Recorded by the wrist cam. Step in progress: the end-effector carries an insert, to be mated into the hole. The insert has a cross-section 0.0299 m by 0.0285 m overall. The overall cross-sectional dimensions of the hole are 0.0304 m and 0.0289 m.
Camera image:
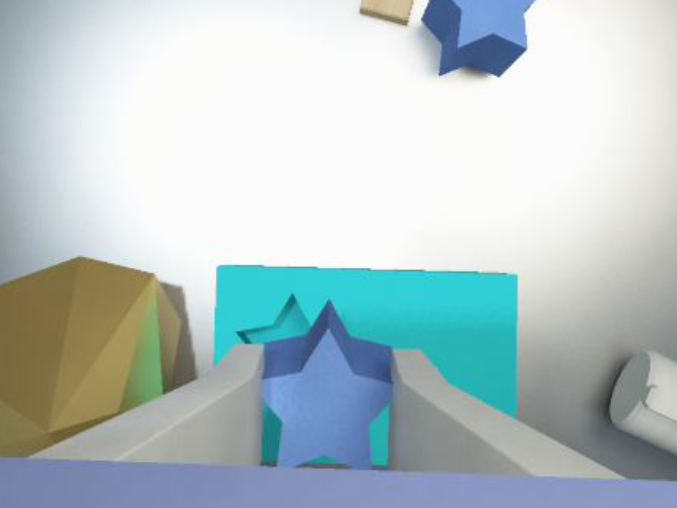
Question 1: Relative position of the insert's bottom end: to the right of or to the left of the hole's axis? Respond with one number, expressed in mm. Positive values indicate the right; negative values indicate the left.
10
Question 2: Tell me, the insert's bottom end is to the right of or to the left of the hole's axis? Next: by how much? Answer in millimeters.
10 mm right
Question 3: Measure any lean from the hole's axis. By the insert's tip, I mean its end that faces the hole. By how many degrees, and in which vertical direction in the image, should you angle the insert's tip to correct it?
5° down
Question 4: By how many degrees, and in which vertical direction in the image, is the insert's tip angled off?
5° up
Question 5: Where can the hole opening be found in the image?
(290, 352)
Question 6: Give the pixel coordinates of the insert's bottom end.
(327, 365)
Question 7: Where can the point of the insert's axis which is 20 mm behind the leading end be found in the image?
(326, 385)
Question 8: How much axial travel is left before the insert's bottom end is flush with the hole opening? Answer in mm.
Hard to tell from nearly end-on: about 13 to 39 mm. A look from the side would help.
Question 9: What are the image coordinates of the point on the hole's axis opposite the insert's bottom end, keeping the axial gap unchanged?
(285, 367)
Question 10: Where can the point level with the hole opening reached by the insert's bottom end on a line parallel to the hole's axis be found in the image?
(326, 350)
